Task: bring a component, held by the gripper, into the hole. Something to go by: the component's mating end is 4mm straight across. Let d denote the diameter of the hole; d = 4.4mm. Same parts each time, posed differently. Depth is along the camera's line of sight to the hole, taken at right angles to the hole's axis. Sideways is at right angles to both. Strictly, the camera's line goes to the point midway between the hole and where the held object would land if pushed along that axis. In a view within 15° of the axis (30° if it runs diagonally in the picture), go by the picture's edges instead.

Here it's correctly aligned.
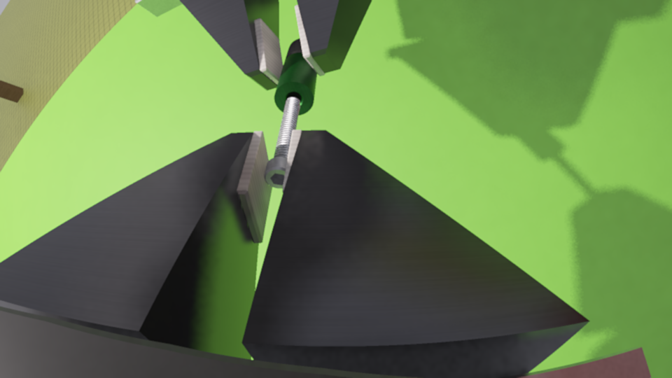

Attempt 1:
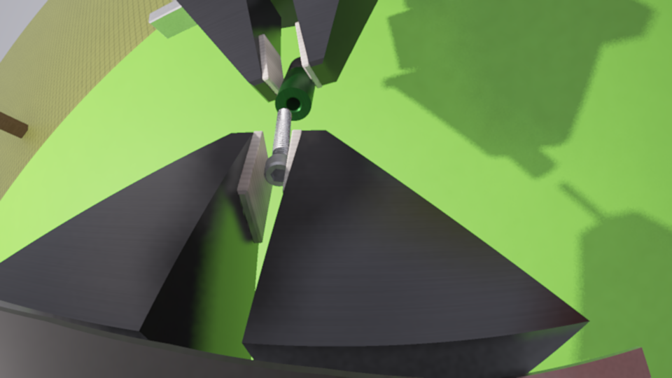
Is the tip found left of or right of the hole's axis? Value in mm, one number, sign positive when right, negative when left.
-2

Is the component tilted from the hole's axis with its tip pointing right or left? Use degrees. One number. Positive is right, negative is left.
-5

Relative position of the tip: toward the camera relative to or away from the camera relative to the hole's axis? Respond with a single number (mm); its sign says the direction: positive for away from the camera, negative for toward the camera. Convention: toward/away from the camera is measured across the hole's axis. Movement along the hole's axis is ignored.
0

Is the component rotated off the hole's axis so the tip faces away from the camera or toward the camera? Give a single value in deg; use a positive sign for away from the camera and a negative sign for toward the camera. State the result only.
3

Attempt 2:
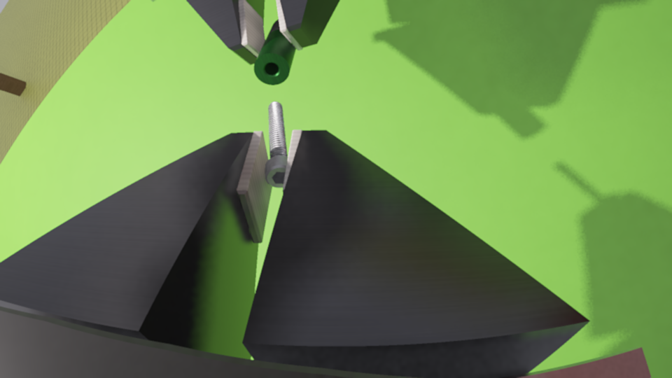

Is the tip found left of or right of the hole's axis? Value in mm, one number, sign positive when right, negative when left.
4

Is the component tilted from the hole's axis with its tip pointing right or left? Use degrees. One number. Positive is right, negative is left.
-9

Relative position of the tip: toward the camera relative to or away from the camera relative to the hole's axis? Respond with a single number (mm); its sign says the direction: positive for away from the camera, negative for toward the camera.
3

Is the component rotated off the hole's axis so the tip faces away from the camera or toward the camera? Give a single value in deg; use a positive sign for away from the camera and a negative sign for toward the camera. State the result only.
7

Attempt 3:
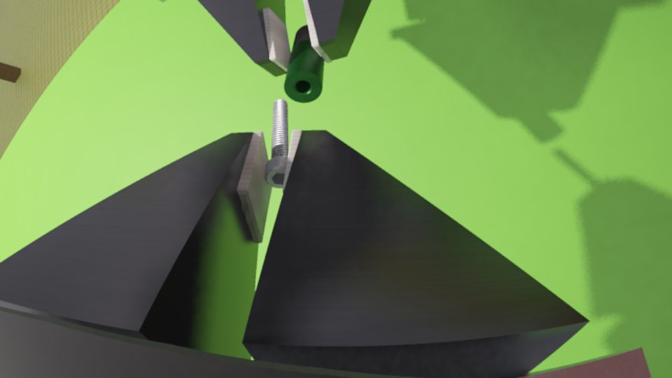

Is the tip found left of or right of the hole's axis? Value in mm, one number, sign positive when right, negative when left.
-5

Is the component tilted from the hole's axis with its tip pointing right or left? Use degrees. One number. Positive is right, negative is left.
-6

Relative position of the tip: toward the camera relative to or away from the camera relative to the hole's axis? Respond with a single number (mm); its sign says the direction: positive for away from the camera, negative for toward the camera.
2

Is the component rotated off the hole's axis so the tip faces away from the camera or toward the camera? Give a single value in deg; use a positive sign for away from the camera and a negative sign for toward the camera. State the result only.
7

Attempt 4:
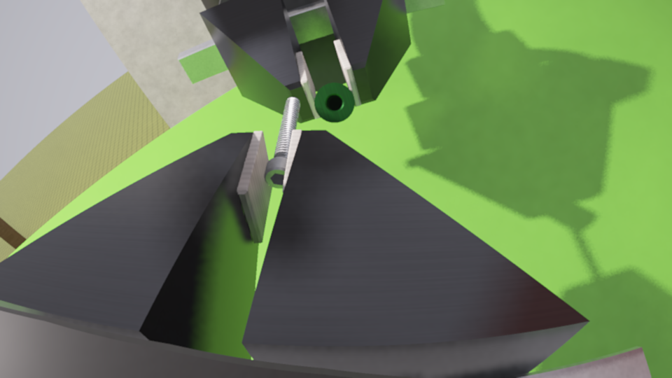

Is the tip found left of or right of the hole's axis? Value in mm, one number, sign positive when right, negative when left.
-11

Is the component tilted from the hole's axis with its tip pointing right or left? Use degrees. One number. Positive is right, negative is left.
0

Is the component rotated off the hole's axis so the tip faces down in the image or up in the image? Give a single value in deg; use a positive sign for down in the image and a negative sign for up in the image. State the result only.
-33

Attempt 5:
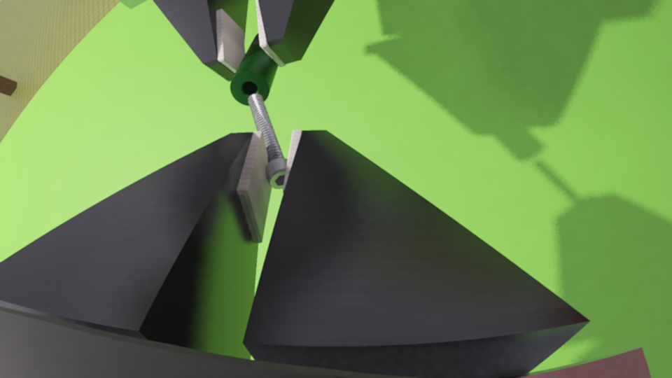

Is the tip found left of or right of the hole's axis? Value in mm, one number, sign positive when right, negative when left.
2

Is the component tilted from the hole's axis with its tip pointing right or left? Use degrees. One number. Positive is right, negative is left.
-22

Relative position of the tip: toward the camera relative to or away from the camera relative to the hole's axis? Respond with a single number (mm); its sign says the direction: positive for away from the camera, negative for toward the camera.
1

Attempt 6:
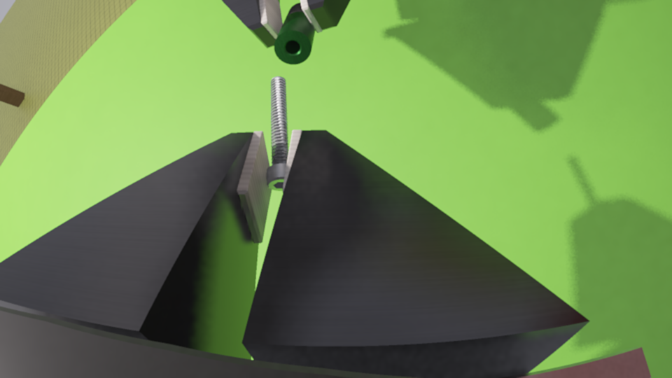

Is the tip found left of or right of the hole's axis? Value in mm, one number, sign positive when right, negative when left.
-1

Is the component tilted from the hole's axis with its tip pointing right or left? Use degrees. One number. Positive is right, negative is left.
-13

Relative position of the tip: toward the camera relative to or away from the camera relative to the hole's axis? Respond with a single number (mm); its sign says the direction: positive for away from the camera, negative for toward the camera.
3

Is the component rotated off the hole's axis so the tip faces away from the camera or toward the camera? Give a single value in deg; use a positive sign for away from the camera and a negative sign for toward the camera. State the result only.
-18

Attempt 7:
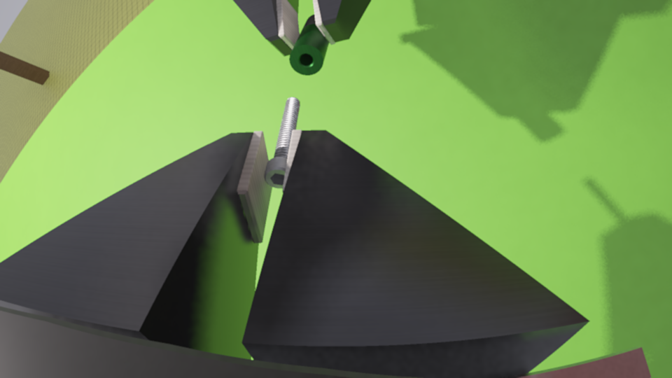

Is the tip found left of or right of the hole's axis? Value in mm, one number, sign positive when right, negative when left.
1

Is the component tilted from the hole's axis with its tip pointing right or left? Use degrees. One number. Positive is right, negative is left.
-4

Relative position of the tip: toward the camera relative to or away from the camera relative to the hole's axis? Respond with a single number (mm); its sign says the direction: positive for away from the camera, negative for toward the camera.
2

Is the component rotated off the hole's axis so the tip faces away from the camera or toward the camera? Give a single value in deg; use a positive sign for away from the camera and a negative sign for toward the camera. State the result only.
2
